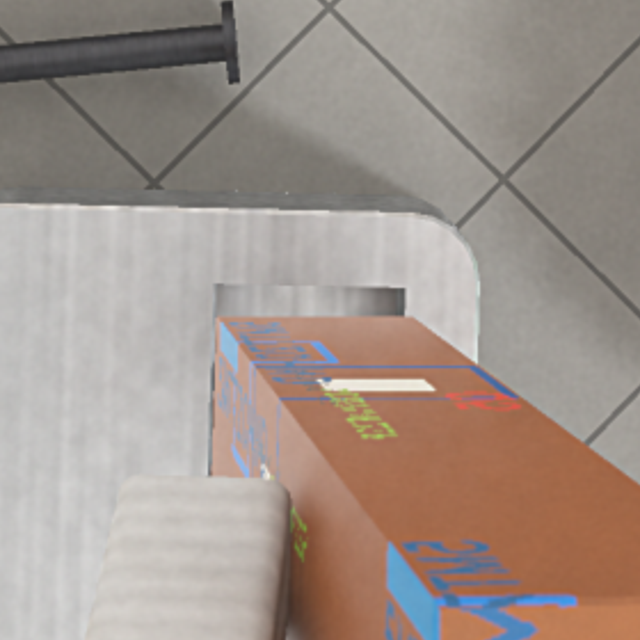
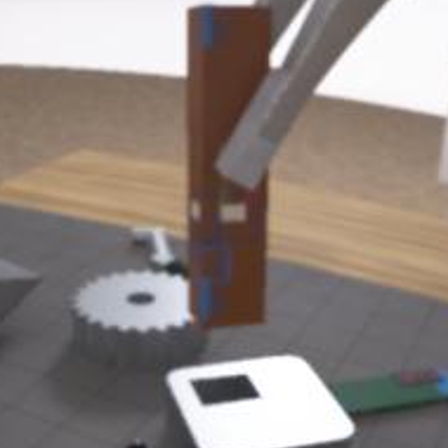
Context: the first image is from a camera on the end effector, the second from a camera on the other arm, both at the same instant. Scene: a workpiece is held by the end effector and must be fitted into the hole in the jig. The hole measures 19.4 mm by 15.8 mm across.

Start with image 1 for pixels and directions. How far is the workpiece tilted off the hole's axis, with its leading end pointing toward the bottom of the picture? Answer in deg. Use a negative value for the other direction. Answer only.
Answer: 0

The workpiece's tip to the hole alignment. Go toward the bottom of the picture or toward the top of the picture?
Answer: down

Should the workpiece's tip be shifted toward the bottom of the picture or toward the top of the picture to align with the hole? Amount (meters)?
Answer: down, 0.0014 m
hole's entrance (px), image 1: (306, 404)
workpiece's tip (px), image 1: (311, 440)
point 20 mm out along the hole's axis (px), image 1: (309, 450)
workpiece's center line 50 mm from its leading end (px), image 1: (439, 608)
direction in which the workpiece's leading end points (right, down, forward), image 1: [-0.19, 0.02, 0.98]
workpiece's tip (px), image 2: (225, 318)
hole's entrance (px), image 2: (225, 389)
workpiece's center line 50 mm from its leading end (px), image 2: (227, 140)
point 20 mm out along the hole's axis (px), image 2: (229, 329)
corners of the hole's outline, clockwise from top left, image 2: (187, 379), (247, 371), (265, 399), (201, 407)
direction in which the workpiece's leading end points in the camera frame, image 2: [0.00, 0.89, 0.45]
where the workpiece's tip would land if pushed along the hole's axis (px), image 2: (221, 389)
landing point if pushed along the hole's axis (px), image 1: (307, 387)

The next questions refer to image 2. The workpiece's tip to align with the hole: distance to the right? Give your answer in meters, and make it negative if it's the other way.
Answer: 0.0013

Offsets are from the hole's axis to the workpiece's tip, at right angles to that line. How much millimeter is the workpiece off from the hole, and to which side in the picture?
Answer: 1.3 mm to the left
